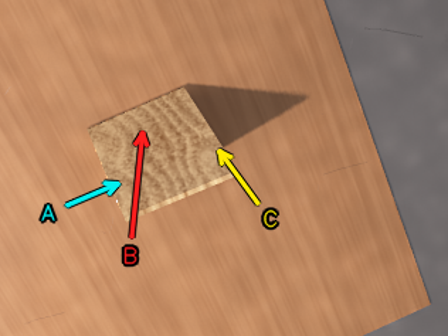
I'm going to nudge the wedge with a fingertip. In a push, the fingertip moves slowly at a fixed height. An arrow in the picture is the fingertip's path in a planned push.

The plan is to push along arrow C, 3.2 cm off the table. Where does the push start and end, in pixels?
From (257, 203) to (219, 151)

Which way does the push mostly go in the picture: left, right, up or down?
up

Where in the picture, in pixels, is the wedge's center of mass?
(157, 158)

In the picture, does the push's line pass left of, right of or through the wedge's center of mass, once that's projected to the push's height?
Right of it

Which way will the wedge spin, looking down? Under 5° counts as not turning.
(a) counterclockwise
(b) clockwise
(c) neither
a
